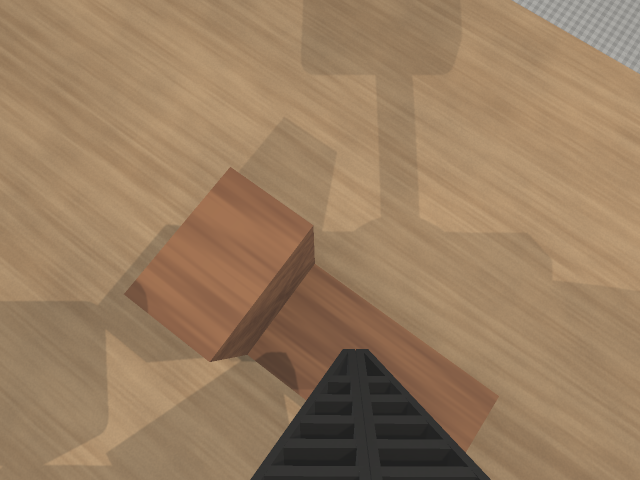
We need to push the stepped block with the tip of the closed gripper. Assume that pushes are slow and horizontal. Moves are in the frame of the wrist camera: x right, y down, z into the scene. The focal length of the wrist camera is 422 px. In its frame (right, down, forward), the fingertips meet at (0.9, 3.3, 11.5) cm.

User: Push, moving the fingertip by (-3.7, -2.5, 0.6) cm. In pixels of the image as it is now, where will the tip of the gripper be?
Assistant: (222, 266)

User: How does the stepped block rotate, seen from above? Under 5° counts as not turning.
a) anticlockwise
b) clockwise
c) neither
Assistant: c

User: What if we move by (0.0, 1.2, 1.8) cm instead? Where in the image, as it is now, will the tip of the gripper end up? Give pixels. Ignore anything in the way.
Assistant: (350, 383)
